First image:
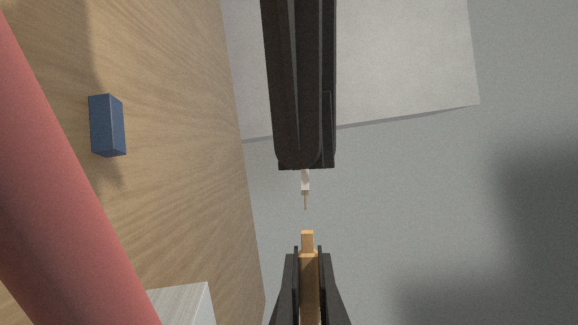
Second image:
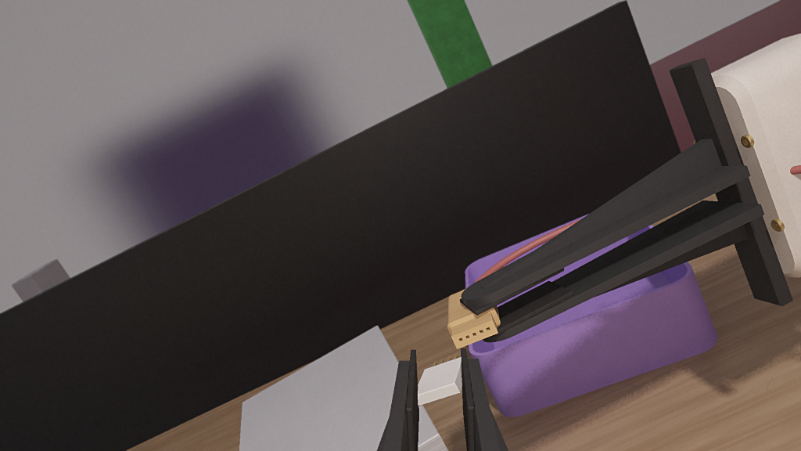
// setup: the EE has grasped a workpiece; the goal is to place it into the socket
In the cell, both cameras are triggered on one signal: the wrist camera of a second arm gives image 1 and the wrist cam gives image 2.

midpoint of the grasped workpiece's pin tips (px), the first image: (305, 208)
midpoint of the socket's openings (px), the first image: (307, 231)
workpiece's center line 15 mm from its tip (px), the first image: (304, 175)
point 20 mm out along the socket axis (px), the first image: (305, 184)
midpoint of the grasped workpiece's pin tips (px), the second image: (449, 357)
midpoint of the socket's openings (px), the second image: (474, 334)
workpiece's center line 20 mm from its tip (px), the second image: (438, 387)
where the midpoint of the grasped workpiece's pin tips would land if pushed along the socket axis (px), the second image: (450, 346)
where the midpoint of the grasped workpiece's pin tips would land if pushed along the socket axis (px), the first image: (306, 229)
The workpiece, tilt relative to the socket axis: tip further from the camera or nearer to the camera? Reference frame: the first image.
nearer
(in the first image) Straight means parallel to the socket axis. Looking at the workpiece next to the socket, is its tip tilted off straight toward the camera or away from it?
Its tip is tilted off toward the camera.
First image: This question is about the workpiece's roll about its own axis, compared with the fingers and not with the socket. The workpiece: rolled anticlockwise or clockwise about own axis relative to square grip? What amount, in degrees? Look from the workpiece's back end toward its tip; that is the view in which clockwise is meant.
anticlockwise, 23°
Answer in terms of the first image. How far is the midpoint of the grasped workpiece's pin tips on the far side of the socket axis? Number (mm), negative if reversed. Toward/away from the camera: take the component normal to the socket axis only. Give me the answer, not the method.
9
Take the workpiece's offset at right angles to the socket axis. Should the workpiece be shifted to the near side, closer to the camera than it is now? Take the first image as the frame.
Yes
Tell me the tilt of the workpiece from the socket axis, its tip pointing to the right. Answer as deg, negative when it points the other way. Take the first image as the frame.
-1
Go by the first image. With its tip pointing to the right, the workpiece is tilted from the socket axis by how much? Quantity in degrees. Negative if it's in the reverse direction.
-1
